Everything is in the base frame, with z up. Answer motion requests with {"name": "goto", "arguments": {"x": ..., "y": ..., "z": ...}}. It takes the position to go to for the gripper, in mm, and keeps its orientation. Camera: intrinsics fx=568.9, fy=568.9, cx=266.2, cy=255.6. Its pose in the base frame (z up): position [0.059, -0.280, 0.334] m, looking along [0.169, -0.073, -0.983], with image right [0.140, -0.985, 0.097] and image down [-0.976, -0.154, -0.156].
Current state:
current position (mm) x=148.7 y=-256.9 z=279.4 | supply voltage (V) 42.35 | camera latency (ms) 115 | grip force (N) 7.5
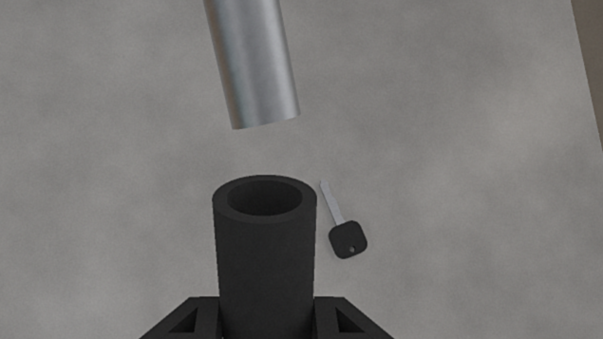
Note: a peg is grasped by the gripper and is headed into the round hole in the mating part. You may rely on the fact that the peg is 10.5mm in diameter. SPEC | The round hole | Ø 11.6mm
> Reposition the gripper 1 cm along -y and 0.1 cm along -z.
{"name": "goto", "arguments": {"x": 148.7, "y": -266.9, "z": 278.4}}
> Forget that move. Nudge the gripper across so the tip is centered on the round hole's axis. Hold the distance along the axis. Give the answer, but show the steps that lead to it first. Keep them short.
Now at x=148.7 y=-256.9 z=279.4
Move by x=-3.4 y=0.3 z=3.6
x: 148.7 - 3.4 = 145.3
y: -256.9 + 0.3 = -256.6
z: 279.4 + 3.6 = 283.0
Answer: {"name": "goto", "arguments": {"x": 145.3, "y": -256.6, "z": 283.0}}
